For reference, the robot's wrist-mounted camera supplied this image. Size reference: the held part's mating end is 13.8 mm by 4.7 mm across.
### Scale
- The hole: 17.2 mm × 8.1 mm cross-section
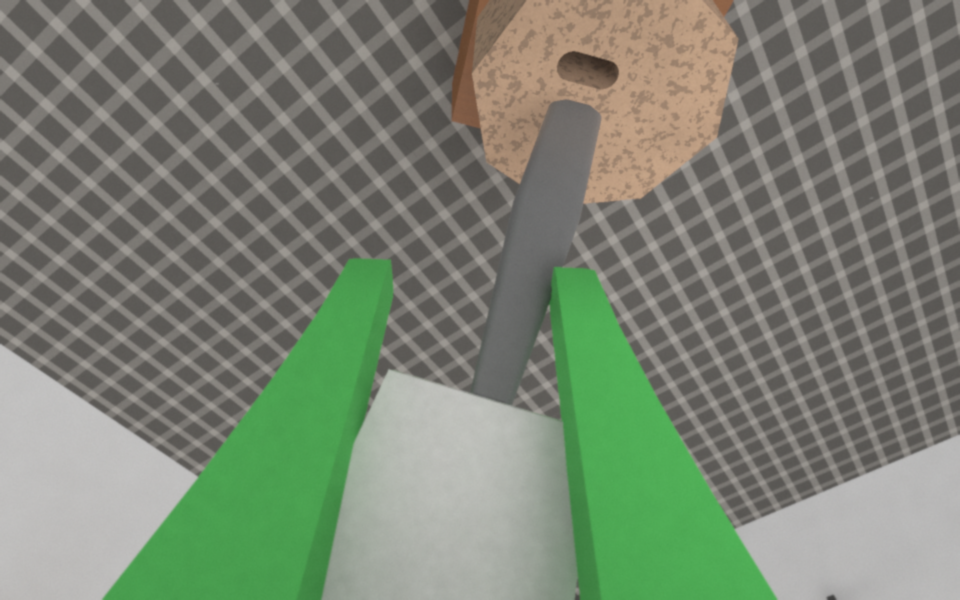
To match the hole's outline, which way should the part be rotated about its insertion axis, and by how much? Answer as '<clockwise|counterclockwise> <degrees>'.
clockwise 7
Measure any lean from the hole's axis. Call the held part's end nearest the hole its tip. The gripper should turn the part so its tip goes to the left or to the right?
So the tip goes to the left.
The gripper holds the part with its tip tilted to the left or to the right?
The tip is tilted to the right.
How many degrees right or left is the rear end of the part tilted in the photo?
11° left.
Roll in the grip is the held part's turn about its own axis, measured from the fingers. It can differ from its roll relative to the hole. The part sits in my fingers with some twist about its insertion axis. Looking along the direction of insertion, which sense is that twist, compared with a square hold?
Clockwise
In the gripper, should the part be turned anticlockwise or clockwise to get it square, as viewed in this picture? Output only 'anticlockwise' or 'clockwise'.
anticlockwise
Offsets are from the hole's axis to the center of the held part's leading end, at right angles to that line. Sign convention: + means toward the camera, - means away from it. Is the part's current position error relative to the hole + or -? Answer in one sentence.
The error is -.
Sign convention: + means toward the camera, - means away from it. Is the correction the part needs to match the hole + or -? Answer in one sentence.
The correction is +.
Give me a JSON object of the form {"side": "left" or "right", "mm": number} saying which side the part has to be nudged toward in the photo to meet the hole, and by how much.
{"side": "right", "mm": 5}
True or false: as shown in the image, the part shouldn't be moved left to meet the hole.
True
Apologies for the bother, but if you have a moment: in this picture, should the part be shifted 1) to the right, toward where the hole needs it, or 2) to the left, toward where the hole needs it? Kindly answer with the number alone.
1
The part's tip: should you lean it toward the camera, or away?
toward
